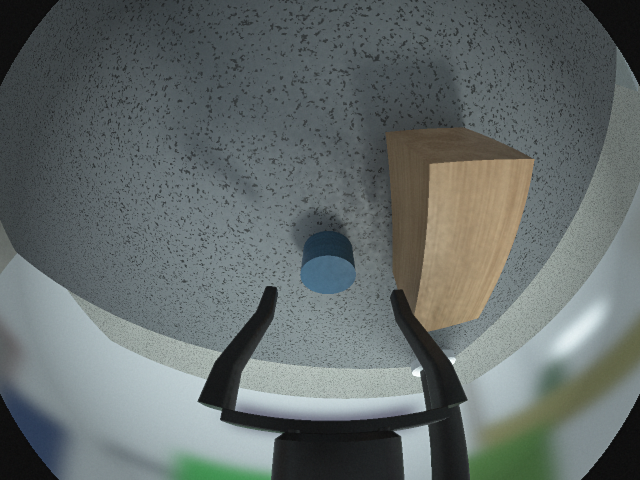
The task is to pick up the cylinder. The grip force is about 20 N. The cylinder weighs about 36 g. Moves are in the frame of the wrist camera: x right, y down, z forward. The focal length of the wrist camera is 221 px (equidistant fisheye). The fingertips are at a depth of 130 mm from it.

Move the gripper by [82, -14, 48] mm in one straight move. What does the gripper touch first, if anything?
The wooden block

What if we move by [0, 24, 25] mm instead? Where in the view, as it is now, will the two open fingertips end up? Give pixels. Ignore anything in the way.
[285, 314] and [379, 316]

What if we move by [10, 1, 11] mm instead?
[296, 289] and [400, 291]

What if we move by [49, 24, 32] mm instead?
[350, 312] and [432, 309]

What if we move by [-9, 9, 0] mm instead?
[264, 305] and [377, 309]
